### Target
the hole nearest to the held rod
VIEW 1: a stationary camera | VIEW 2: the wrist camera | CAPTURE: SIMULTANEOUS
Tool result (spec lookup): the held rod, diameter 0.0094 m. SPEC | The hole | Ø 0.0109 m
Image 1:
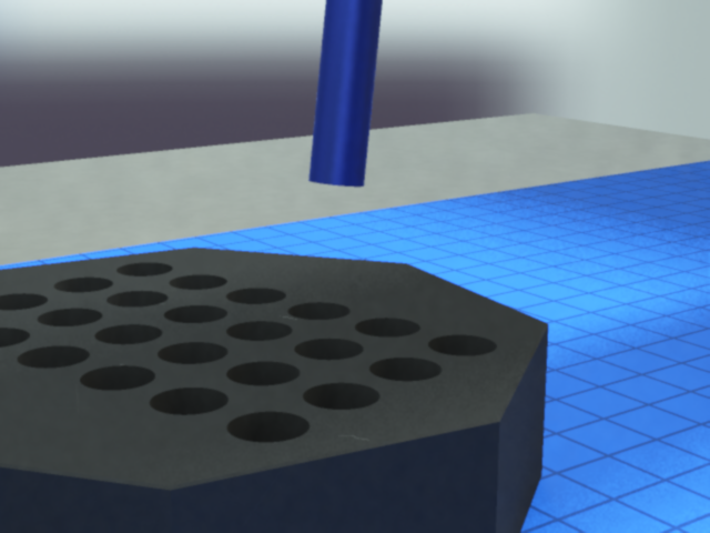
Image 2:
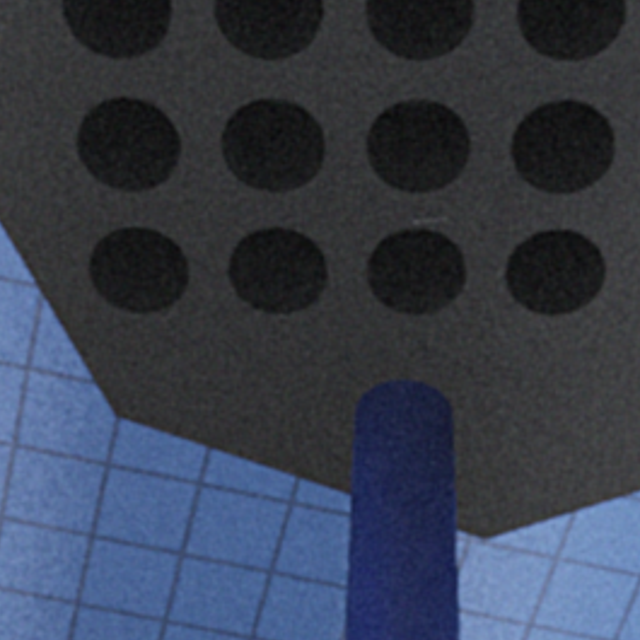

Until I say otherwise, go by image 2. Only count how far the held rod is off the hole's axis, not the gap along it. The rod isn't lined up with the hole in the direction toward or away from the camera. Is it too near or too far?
Too far

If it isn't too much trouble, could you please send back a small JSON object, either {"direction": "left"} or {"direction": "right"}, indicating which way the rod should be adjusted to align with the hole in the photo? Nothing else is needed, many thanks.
{"direction": "right"}

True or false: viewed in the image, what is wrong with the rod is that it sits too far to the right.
False

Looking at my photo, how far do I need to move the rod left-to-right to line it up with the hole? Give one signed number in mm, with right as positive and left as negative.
+1.5 mm

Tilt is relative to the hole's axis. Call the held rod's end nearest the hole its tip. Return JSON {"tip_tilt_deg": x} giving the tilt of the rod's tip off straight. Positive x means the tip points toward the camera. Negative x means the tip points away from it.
{"tip_tilt_deg": 8.3}

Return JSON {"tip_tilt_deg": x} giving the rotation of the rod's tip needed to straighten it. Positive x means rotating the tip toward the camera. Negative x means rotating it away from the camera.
{"tip_tilt_deg": -8.3}

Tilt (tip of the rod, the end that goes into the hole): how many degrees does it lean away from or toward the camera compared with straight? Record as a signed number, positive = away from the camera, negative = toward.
-8.3°
